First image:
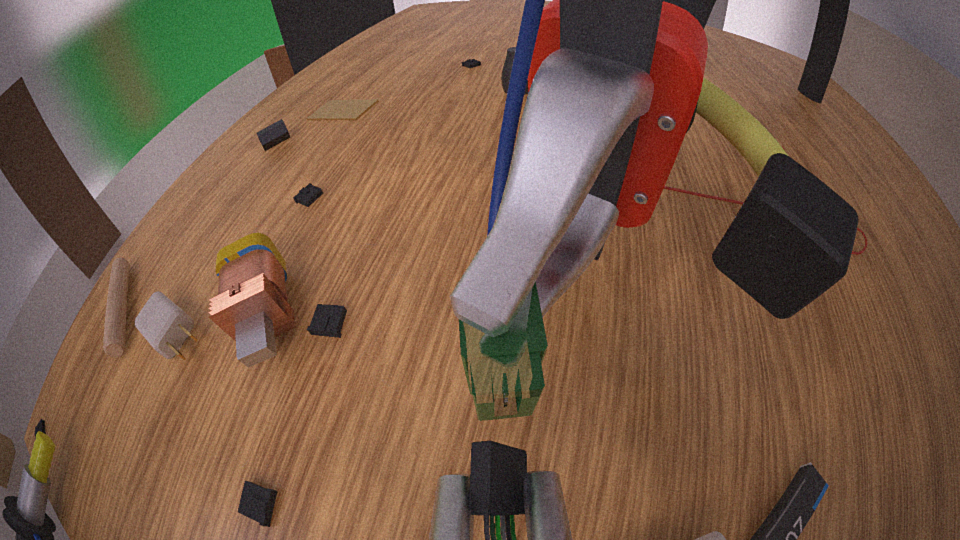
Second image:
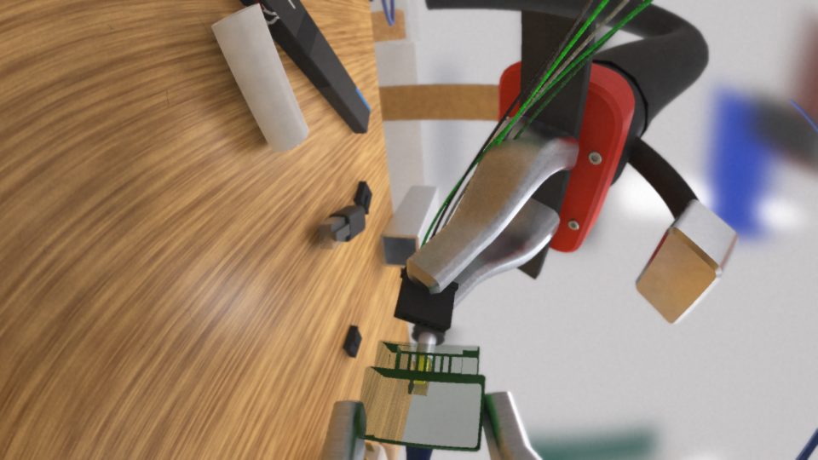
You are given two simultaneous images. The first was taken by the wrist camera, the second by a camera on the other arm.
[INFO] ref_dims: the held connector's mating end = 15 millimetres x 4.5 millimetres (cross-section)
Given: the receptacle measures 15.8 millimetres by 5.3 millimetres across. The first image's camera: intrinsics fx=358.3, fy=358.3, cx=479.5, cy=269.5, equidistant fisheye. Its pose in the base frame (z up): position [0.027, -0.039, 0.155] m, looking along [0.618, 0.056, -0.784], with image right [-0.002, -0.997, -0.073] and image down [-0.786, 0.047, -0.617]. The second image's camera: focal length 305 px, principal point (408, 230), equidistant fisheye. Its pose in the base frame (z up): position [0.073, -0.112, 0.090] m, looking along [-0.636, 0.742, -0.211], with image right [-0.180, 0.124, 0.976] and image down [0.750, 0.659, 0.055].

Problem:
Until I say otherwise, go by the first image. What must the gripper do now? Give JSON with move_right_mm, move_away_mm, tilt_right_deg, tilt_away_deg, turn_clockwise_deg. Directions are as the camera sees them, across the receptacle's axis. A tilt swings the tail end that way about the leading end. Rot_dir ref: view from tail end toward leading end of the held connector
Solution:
{"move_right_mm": 2.2, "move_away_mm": -3.3, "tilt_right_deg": 6, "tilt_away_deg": 3, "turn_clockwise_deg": 31}

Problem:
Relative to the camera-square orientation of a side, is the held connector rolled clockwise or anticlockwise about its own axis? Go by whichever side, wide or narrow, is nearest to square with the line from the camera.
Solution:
anticlockwise

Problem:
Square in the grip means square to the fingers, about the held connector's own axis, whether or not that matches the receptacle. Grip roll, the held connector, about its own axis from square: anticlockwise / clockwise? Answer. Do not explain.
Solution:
anticlockwise
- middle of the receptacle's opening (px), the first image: (507, 407)
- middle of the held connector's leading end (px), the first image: (500, 446)
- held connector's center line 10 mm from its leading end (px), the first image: (500, 492)
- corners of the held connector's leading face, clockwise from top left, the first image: (471, 441), (490, 439), (526, 450), (509, 451)
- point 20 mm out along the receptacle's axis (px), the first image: (517, 501)
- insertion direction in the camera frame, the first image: [-0.08, -0.81, 0.58]
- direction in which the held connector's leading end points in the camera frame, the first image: [0.03, -0.79, 0.62]
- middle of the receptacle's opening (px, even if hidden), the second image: (430, 350)
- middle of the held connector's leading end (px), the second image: (422, 323)
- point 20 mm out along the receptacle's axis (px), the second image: (437, 279)
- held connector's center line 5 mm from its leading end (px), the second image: (424, 307)
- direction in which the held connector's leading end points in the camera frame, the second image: [-0.18, 0.73, -0.66]
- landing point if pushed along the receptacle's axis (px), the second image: (418, 351)
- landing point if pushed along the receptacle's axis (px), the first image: (497, 411)
